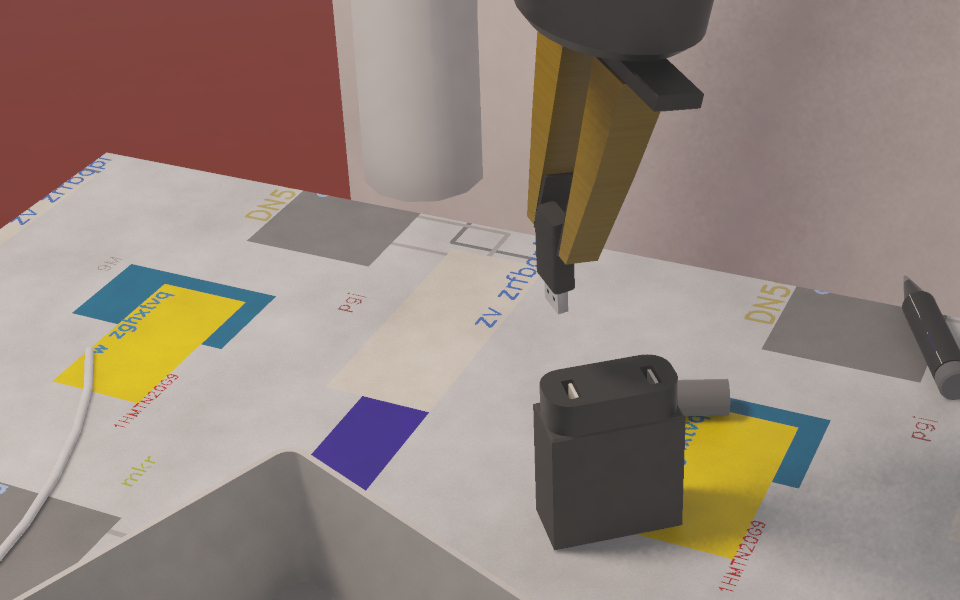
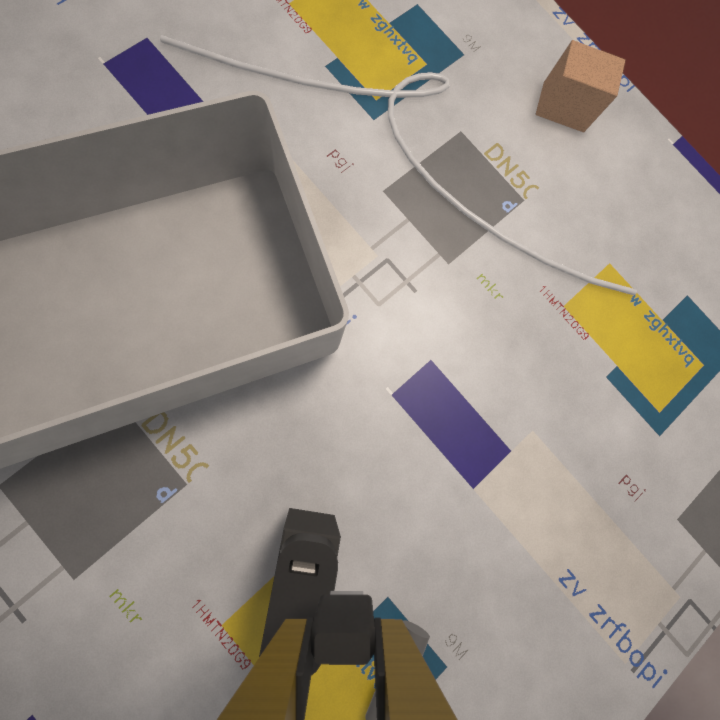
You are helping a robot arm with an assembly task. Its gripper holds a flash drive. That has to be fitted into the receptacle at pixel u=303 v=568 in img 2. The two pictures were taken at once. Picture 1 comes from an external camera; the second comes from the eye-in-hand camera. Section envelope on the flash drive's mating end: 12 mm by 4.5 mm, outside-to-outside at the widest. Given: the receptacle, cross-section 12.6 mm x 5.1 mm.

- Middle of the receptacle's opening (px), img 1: (571, 389)
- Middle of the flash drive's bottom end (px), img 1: (556, 304)
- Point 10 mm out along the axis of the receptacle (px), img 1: (570, 367)
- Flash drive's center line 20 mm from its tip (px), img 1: (555, 263)
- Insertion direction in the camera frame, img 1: [0.04, 0.85, 0.53]
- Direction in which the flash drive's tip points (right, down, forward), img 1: [0.05, 0.77, 0.63]
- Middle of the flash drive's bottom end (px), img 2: (346, 597)
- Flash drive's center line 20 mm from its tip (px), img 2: (345, 617)
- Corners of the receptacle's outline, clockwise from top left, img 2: (290, 559), (319, 564), (317, 576), (287, 572)
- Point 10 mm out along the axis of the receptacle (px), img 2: (303, 576)
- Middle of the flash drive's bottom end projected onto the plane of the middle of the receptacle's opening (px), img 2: (341, 571)
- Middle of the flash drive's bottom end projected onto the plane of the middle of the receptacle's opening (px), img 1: (557, 367)

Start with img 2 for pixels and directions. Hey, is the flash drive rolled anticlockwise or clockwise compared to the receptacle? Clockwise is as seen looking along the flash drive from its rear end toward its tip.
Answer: Anticlockwise

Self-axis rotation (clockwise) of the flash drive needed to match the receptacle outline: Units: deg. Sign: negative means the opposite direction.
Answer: +9.3

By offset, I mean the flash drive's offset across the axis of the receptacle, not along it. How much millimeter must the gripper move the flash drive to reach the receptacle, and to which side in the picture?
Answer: 15.6 mm to the left

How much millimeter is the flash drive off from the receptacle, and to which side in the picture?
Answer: 15.6 mm to the right

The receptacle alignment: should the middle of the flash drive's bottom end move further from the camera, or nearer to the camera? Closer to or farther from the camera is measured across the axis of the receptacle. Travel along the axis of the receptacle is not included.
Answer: Nearer

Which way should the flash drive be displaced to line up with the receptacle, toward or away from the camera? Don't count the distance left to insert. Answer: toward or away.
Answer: toward

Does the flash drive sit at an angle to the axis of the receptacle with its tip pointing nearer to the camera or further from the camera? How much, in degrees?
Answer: Further, 4.3°

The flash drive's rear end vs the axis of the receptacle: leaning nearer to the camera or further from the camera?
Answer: Nearer
